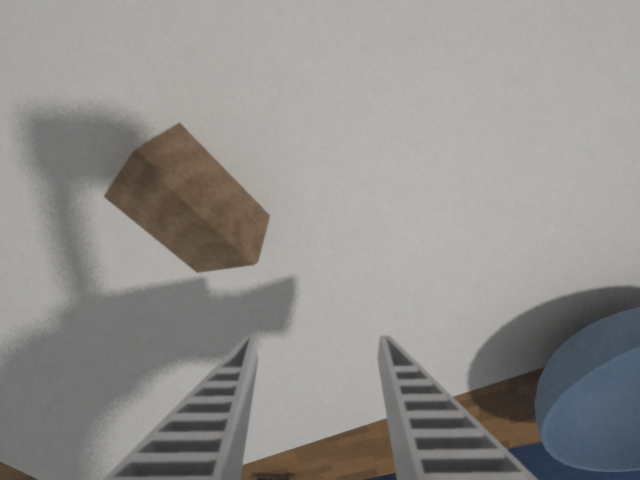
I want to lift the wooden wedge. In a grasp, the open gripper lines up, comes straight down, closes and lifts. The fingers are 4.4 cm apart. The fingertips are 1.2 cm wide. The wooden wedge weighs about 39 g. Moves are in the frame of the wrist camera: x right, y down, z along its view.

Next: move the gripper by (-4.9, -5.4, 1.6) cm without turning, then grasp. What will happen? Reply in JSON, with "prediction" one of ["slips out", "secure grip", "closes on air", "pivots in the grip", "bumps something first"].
{"prediction": "bumps something first"}

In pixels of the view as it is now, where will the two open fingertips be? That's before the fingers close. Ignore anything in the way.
(144, 204) and (252, 203)

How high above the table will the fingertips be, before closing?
2.2 cm
